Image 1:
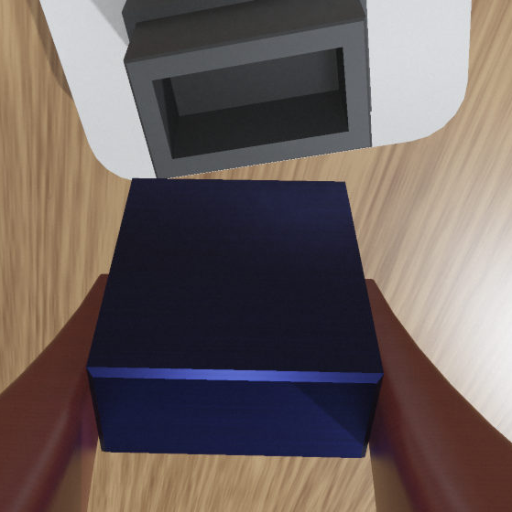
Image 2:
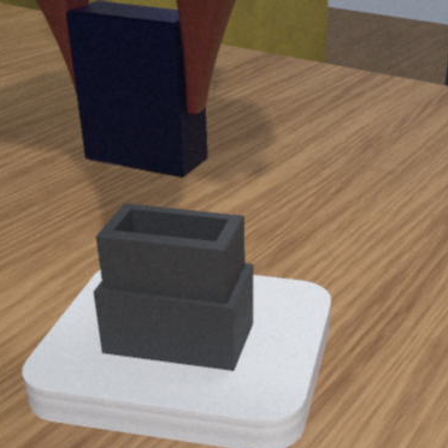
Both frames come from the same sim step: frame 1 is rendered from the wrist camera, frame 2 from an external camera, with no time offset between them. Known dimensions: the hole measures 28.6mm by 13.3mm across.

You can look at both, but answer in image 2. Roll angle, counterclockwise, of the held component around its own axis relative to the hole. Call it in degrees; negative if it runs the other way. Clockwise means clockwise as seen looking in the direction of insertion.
-11

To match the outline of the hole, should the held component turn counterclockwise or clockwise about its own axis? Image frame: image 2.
Counterclockwise

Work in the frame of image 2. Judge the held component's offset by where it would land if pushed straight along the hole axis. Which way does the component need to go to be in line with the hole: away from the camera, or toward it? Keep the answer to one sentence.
It needs to go away from the camera.
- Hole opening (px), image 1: (252, 106)
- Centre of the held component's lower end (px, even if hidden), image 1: (237, 217)
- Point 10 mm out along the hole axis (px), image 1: (252, 136)
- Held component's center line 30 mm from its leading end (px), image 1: (234, 373)
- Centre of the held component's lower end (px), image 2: (147, 160)
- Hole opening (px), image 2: (172, 224)
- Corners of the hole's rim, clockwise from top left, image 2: (131, 208), (228, 219), (216, 241), (113, 230)
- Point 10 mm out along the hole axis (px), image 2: (169, 191)
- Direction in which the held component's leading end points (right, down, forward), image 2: [-0.02, 0.85, 0.53]
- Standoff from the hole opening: 21 mm
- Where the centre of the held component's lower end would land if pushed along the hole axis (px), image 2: (153, 233)
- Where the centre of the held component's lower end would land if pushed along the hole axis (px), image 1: (239, 146)
